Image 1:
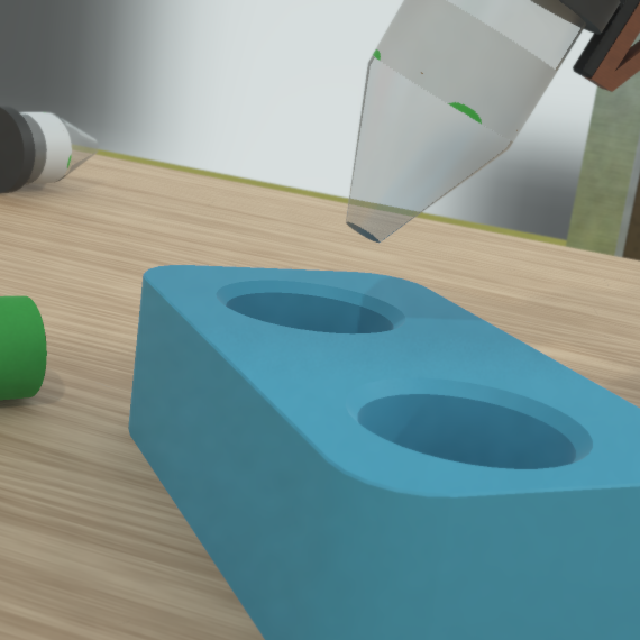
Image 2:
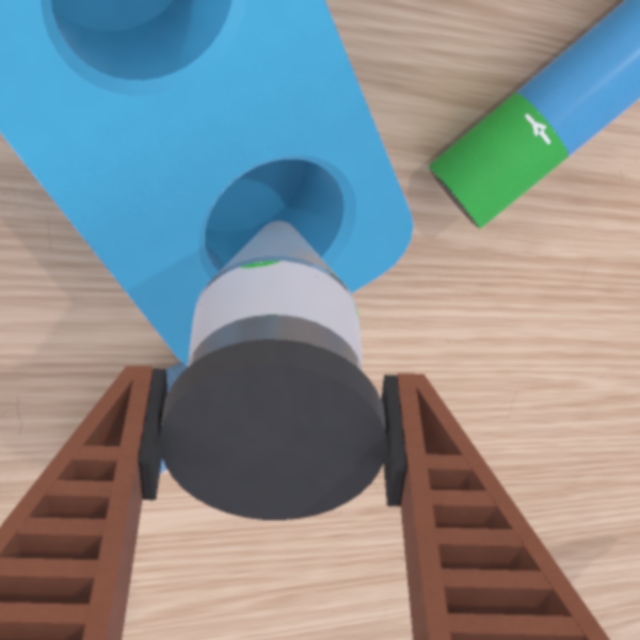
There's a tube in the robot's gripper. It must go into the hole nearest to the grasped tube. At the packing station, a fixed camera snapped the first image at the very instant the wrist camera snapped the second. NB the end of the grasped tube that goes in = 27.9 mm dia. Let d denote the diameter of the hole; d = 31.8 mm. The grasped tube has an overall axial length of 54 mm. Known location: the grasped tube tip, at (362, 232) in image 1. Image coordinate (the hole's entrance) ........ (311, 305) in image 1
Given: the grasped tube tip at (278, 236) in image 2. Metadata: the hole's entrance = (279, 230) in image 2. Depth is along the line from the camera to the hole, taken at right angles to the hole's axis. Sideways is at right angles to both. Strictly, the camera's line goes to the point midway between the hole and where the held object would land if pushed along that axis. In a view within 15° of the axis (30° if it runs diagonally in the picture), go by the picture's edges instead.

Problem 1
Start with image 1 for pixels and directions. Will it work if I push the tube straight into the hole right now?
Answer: Not yet. Swing the tube's back end 22° left, pivoting on its tip. Shift the tube 7.3 mm left and 11.5 mm away from the camera. Then slide it straight in.
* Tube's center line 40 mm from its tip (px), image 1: (486, 27)
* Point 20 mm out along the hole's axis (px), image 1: (326, 200)
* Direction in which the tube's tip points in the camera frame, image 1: [-0.51, 0.83, 0.24]
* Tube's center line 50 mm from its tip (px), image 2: (273, 429)
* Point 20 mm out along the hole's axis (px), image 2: (316, 285)
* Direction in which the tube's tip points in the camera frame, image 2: [0.01, -0.66, 0.75]
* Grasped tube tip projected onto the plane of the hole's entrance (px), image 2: (247, 189)
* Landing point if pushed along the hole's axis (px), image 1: (348, 326)
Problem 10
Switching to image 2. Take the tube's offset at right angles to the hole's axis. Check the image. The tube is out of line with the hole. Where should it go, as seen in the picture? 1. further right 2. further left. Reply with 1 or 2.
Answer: 1
